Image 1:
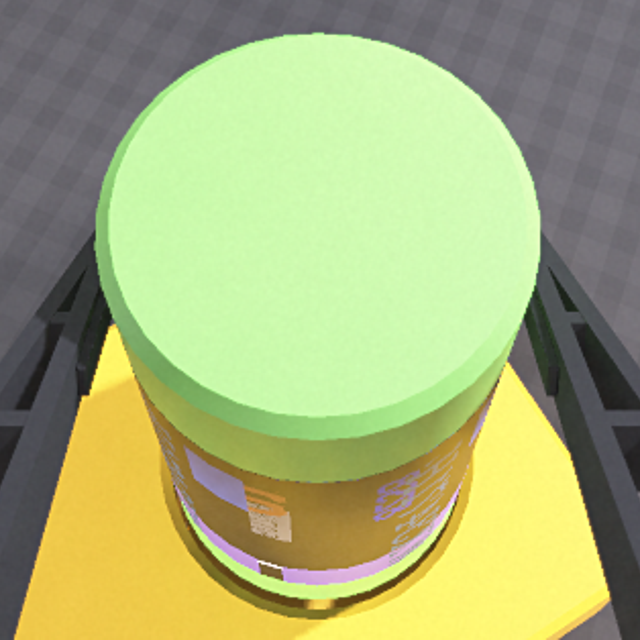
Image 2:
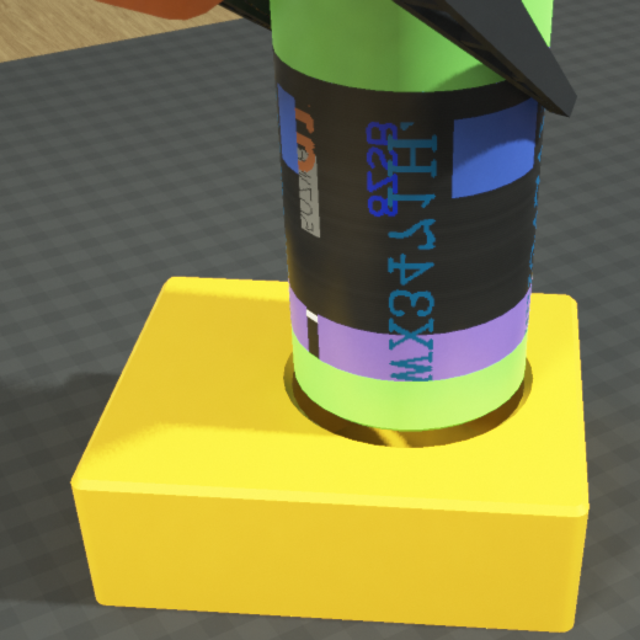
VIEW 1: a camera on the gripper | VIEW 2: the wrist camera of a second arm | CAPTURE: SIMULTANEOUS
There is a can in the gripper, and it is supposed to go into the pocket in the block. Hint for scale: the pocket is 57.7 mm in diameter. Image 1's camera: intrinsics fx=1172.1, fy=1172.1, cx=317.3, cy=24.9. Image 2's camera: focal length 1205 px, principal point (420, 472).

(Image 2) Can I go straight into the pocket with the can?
Yes. It's lined up and straight, so guide it straight in.
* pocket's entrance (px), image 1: (316, 446)
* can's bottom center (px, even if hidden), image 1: (317, 442)
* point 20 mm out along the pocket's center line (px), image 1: (317, 414)
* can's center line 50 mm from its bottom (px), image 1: (317, 350)
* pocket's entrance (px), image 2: (408, 372)
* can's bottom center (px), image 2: (409, 368)
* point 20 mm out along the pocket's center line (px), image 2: (408, 302)
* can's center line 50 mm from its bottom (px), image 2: (410, 178)
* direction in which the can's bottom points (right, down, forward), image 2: [-0.01, 0.78, 0.62]
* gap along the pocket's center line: 1 mm
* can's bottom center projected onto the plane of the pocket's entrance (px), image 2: (409, 372)
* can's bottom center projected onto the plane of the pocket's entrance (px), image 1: (317, 444)
